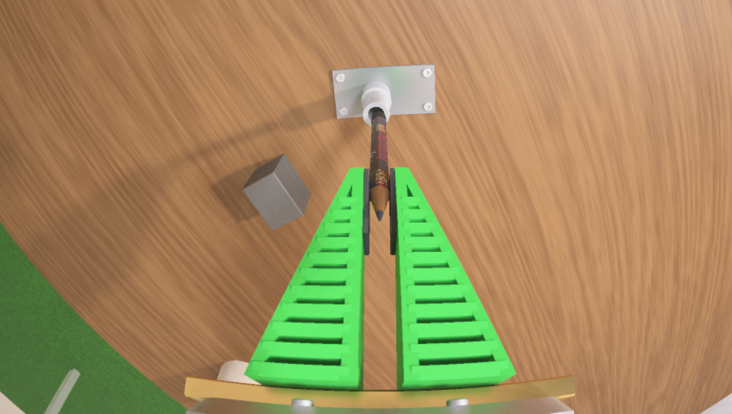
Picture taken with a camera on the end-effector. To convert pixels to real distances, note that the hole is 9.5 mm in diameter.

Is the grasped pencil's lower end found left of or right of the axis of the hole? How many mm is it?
right, 2 mm

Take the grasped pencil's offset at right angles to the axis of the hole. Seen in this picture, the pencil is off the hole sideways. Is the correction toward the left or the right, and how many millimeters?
Toward the left, 2 mm

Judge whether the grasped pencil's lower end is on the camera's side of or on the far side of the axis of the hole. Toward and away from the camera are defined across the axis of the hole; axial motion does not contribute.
camera's side

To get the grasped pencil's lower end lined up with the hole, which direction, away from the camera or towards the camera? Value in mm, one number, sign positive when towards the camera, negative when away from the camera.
-1
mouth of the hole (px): [376, 114]
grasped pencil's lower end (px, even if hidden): [378, 117]
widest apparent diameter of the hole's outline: 17 px
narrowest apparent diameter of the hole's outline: 16 px
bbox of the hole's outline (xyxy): [367, 106, 384, 122]
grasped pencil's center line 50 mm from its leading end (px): [379, 151]
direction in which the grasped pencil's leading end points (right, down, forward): [0.02, -0.49, 0.87]
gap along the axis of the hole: 10 mm
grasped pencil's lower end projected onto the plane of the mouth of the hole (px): [378, 113]
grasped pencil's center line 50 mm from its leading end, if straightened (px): [379, 151]
